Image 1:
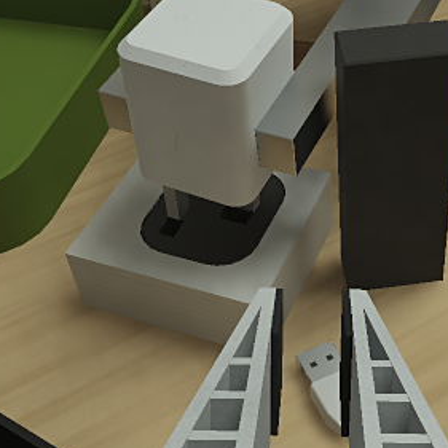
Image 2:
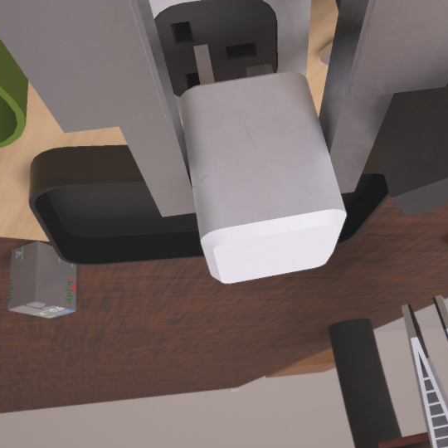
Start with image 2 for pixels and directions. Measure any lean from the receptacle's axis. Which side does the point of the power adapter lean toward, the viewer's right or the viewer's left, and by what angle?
The viewer's left, 3°

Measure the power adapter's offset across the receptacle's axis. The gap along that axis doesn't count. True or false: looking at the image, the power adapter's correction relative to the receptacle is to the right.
False

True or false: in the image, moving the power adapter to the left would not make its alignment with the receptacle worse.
True

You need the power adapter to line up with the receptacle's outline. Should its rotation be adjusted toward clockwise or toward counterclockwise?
It should be adjusted toward counterclockwise.

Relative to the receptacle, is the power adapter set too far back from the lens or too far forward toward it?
Too far back from the lens, 1 mm.

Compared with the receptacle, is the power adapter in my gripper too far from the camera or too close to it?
It's too far from the camera.

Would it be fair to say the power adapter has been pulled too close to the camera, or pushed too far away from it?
pushed
